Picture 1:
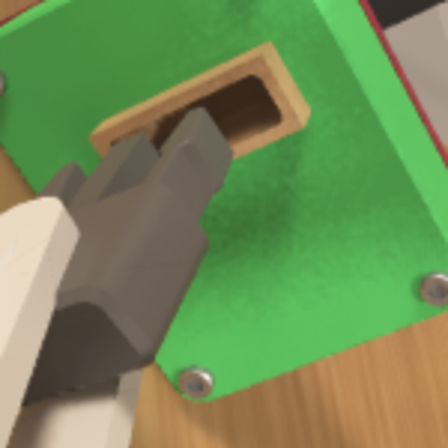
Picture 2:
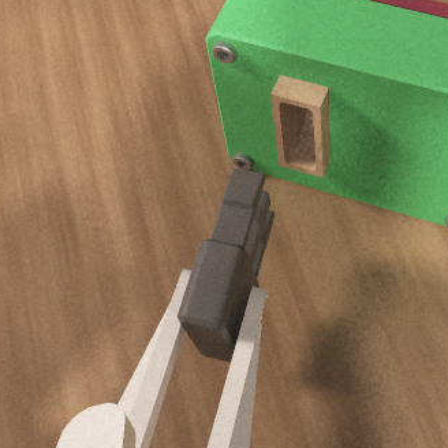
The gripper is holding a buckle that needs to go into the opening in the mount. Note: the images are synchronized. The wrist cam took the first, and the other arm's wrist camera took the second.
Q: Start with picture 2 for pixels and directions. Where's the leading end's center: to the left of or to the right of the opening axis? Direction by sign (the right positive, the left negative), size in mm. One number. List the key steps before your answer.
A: Leading end at (254, 192), opening at (298, 138)
Gap along the axis ≈ 18.7 mm
Pushed straight in, it lands at (282, 131)
Its miss has a component of 16.8 px to the left
Scale that way ≈ 4.05 px/mm
Offset = 16.8 / 4.05 = 4.1 mm
So: -4.1
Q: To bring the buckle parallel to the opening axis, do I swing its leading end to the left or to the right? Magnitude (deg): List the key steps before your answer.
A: Leading end at (254, 192)
30 mm back along its center line: (218, 313)
If it were straight, that would be at (203, 304)
The difference has a component of 17.4 px to the right
At about 4.56 px/mm, that's 17.4 / 4.56 = 3.8 mm
Its tail end leans asin(3.8 / 30) = 7° that way, so its leading end points to the left
So: right, 7°
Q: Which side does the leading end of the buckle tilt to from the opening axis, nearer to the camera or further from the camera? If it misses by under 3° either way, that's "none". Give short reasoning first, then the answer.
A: If it were straight, the buckle would be seen about 63° from end-on
It's seen about 67° from end-on
Its tail end leans 67 - 63 = 4° further from the camera, so its leading end points nearer to the camera
So: nearer
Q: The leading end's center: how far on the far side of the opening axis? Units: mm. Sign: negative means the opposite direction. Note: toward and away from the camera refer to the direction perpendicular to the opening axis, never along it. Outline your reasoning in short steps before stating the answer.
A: Picture 2: leading end at (254, 192), opening at (298, 138)
Picture 1: leading end at (146, 160), opening at (194, 132)
Let g be the gap along the axis, d the offset away from picture 2's camera, and s the offset to the right in picture 2
s ≈ -4.2 mm
In picture 2 it looks 15.9 mm out along the axis: 0.85 g + 0.53 d + 0.01 s = 15.9
In picture 1 it looks -3.0 mm across the axis (right is positive): -0.69 d + 0.72 s = -3.0
Solving: g = 18.8 mm, d = 0.0 mm
So: 0.0
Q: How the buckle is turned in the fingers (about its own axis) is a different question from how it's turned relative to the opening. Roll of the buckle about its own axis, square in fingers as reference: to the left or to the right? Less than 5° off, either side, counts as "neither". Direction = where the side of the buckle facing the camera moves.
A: left
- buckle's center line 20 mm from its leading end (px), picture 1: (82, 258)
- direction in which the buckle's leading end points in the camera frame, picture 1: [0.13, -0.53, 0.84]
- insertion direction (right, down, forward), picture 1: [0.08, -0.41, 0.91]
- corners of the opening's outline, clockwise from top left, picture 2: (278, 100), (312, 110), (316, 171), (284, 163)
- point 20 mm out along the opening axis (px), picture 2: (268, 204)
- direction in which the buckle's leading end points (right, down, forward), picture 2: [0.24, -0.86, 0.44]
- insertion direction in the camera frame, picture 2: [0.34, -0.78, 0.52]
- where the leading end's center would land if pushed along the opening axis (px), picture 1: (187, 106)
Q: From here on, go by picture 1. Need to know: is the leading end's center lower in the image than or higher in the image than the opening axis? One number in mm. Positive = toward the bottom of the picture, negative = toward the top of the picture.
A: -4.1
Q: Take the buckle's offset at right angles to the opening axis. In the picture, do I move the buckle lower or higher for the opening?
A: Move it lower in the picture.
